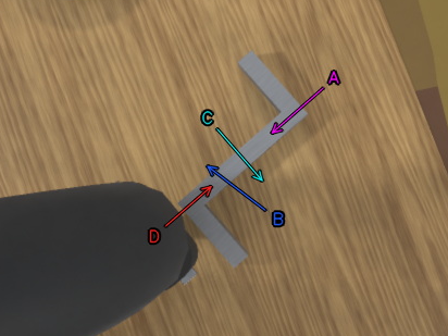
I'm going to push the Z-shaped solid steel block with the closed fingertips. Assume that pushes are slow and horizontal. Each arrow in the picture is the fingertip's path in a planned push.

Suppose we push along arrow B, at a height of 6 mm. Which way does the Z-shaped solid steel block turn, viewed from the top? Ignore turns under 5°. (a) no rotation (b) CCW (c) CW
c
